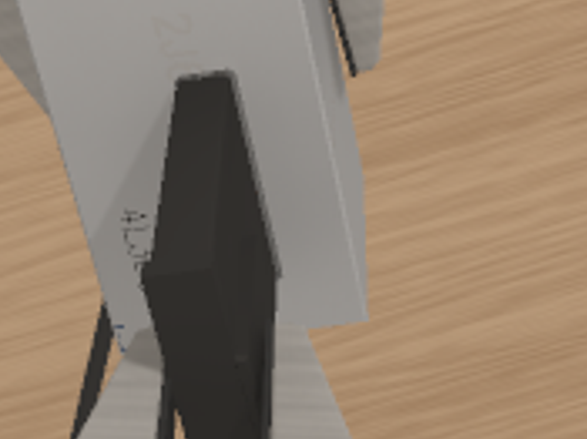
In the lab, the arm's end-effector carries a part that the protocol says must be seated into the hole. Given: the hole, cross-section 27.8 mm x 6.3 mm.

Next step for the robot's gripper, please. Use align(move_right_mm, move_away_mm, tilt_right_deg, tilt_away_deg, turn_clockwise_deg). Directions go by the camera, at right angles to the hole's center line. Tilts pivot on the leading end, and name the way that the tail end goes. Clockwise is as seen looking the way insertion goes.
align(0.2, 0.1, 0, 0, 0)
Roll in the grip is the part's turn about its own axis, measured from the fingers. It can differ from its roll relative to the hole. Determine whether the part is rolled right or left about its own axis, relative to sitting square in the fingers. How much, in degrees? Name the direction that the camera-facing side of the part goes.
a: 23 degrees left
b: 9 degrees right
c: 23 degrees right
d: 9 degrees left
d
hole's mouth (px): (230, 182)
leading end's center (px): (228, 182)
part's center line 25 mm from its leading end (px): (211, 373)
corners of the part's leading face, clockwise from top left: (175, 80), (229, 72), (278, 278), (227, 285)
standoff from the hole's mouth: 0 mm
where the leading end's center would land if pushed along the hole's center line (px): (228, 181)
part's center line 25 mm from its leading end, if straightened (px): (211, 373)
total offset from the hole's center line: 0 mm
